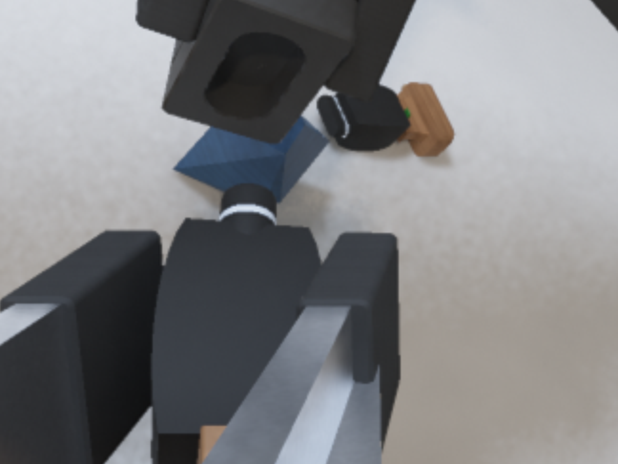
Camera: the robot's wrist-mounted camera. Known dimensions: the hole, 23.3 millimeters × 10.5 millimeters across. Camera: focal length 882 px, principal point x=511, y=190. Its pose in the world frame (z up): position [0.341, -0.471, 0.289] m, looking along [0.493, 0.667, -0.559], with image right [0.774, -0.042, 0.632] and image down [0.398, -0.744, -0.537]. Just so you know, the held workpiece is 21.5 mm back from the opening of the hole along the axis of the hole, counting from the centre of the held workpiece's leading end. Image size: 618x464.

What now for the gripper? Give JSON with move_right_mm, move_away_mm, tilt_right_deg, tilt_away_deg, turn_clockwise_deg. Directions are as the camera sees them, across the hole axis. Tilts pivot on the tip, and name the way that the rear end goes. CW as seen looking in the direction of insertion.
{"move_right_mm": -2.0, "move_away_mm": -7.1, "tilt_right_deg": -3, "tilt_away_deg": 12, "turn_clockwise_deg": 15}

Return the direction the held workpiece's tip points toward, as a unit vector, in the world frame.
[-0.09, 1.00, -0.04]

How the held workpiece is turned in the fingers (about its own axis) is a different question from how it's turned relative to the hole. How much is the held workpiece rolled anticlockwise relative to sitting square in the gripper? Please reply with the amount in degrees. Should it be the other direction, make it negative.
-16

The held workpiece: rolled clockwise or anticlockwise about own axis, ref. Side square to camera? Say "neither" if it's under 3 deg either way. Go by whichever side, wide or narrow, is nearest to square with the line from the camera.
neither

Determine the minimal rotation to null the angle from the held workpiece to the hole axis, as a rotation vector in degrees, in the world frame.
[12, 1, 2]

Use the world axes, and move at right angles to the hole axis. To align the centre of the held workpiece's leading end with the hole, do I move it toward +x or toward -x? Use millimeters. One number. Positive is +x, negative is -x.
-4

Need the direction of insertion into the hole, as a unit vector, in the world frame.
[-0.12, 0.98, 0.17]
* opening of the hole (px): x=253, y=79
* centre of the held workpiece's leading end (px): x=245, y=226
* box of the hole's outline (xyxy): [205, 33, 304, 119]
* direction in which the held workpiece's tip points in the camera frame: [-0.14, -0.75, 0.64]
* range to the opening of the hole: 14.2 cm
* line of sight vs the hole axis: 54 deg
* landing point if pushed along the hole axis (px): x=262, y=107
